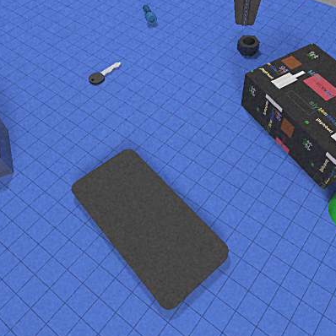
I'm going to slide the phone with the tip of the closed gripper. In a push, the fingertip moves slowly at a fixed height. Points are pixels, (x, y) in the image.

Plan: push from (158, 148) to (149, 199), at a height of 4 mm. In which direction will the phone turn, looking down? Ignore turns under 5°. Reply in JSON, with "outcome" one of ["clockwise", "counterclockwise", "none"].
{"outcome": "counterclockwise"}
